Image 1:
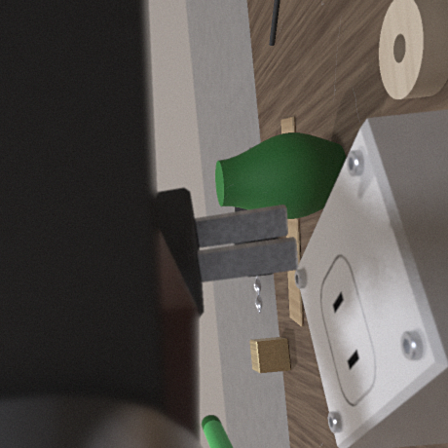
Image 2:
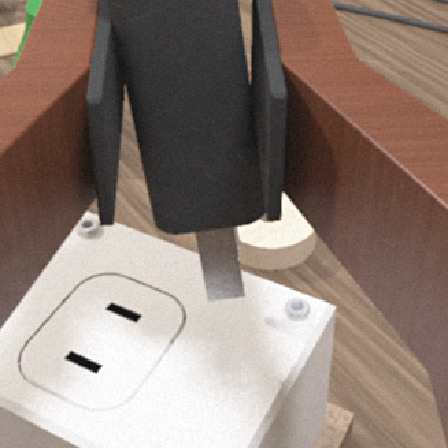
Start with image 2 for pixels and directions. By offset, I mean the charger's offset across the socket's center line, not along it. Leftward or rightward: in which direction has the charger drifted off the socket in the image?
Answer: Rightward
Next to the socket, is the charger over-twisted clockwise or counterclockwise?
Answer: counterclockwise
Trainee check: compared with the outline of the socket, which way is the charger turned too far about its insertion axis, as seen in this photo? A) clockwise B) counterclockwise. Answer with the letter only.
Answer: B
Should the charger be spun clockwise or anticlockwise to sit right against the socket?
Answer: clockwise
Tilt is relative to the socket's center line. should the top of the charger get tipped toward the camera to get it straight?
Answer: yes
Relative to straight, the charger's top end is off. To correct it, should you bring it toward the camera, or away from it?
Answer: toward
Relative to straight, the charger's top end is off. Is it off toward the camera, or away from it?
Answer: away
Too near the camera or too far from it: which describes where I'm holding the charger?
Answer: Too far from it.
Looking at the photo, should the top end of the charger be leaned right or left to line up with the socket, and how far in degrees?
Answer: Right, 7°
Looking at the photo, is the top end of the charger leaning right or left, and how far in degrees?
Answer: Left, 7°
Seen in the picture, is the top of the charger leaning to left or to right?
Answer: left
